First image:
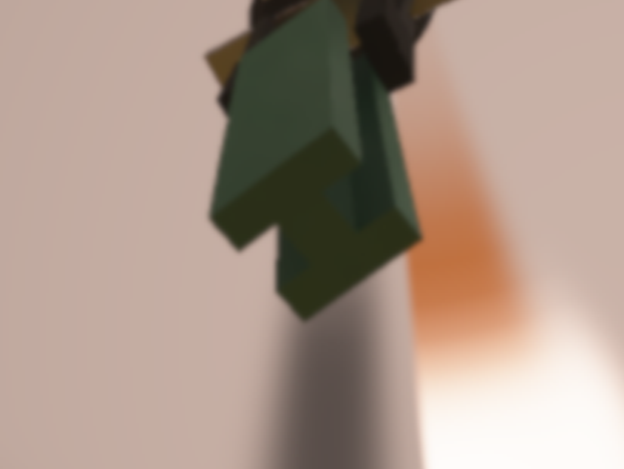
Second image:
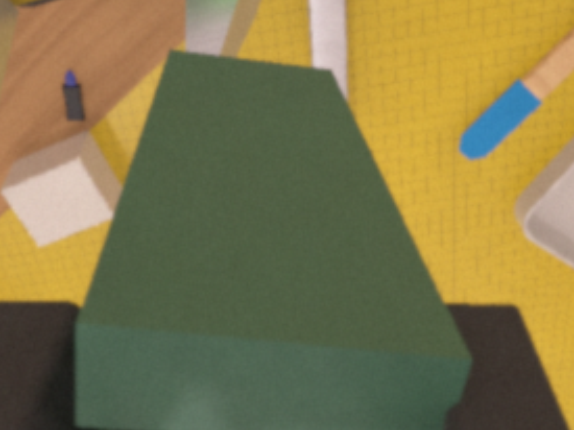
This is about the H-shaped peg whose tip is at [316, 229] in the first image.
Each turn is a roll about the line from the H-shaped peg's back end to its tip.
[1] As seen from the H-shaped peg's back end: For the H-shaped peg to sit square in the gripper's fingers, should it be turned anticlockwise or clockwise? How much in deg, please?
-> Anticlockwise, 8°
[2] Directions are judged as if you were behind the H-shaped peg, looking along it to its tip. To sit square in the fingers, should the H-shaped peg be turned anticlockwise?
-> Yes
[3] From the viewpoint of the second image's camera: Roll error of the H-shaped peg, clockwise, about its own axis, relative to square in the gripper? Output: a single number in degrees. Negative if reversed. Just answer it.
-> +8
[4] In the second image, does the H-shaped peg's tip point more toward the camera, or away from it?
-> Away
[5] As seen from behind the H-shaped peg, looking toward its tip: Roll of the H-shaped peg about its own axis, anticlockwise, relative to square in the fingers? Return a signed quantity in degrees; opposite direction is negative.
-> -8
